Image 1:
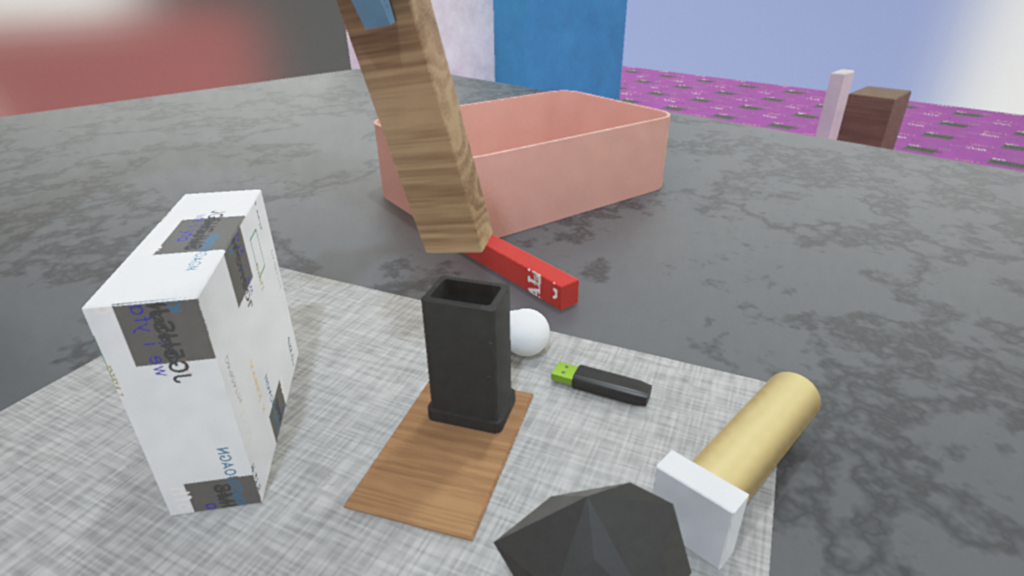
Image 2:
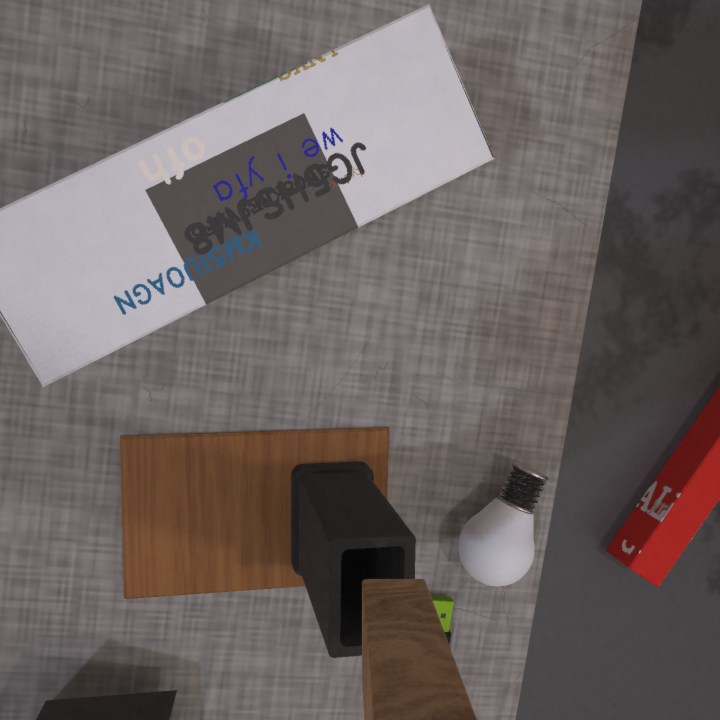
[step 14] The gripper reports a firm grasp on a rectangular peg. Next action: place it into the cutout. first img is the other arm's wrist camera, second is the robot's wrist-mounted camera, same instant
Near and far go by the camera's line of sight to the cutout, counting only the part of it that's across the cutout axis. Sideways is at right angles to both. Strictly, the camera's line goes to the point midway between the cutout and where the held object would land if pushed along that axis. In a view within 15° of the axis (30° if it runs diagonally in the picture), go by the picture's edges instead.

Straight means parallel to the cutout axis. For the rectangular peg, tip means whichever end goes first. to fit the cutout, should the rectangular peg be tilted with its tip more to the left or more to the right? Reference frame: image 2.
left
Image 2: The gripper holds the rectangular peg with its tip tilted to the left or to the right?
The tip is tilted to the right.
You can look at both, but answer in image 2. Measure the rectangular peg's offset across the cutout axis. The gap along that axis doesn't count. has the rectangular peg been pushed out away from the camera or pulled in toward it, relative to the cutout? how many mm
pulled in toward the camera, 1 mm
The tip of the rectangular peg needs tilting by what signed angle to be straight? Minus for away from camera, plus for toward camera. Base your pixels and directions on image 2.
+13°
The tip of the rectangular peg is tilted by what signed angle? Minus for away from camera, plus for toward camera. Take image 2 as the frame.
-13°
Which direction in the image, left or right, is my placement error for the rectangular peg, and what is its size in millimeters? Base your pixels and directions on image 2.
Right, 1 mm
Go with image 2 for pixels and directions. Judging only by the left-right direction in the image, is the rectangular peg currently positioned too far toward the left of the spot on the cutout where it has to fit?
No
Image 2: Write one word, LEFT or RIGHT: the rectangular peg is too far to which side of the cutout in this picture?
RIGHT
